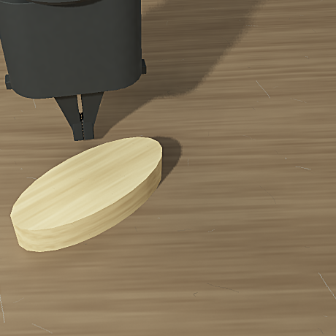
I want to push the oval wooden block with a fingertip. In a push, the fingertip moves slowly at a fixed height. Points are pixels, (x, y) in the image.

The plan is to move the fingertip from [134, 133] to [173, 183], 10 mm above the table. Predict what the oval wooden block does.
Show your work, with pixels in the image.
In the image, it goes mostly down.
The center of mass is at [91, 191].
The push's line passes right of the center of mass.
Pushing down, right of the center of mass, turns it clockwise.
Answer: It slides, and turns clockwise by about 35° (seen from above).
